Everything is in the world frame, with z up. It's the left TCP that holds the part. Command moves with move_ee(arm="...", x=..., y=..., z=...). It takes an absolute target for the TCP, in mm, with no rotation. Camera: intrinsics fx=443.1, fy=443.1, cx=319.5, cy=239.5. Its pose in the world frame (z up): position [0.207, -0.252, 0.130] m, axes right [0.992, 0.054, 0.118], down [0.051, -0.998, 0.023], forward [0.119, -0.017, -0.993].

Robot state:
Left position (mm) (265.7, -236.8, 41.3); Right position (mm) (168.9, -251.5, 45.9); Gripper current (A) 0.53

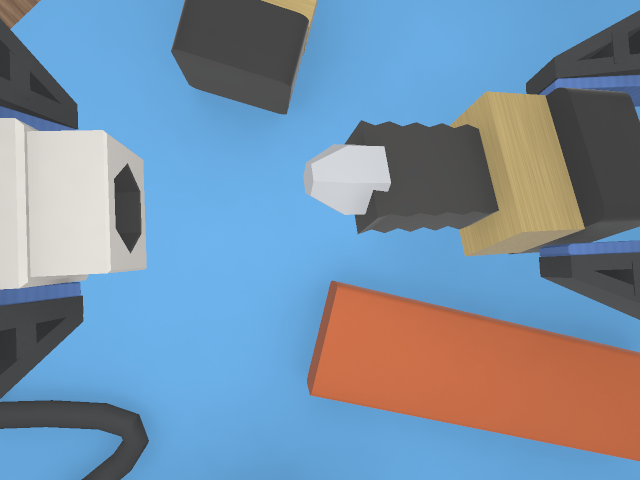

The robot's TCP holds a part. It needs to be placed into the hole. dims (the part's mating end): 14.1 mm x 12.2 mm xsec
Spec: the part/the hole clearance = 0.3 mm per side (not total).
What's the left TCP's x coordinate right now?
265.7
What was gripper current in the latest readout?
0.53 A
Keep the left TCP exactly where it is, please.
move_ee(arm="left", x=265.7, y=-236.8, z=41.3)
